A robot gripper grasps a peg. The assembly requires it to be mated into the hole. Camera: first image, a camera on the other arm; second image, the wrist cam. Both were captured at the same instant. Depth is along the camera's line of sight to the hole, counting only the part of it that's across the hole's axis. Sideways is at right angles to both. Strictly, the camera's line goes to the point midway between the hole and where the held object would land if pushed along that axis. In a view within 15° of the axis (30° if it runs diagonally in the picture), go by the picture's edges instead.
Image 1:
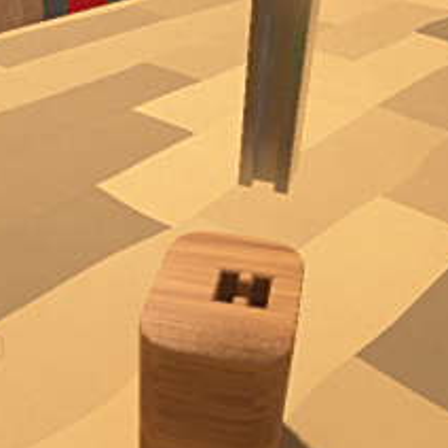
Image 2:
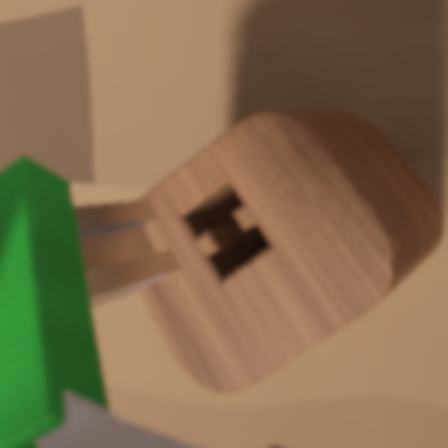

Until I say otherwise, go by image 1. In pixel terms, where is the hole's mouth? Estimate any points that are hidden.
(243, 288)
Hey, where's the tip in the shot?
(268, 176)
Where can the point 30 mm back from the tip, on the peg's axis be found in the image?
(282, 39)
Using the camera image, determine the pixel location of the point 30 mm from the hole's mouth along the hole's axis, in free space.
(256, 170)
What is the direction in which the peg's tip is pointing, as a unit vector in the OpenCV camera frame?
[0.00, 0.78, 0.63]
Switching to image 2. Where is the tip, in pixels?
(138, 246)
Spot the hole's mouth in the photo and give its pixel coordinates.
(224, 230)
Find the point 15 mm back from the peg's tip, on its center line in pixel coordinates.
(99, 255)
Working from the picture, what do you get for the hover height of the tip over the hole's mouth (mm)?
27.3 mm
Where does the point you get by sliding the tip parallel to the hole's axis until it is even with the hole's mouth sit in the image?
(204, 226)
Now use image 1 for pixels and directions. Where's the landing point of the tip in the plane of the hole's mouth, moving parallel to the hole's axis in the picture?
(256, 281)
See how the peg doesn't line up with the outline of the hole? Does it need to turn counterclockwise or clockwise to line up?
counterclockwise
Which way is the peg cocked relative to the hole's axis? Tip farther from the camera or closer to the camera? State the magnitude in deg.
farther, 6.0°
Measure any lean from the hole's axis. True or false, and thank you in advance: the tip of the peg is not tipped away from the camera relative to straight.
False
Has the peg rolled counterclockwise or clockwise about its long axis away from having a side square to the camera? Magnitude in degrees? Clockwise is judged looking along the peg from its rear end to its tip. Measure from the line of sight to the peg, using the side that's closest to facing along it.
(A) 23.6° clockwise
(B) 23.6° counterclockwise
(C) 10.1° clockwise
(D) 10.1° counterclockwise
C
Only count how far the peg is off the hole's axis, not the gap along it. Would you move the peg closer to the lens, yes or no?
Yes
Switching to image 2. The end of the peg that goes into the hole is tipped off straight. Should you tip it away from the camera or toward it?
toward
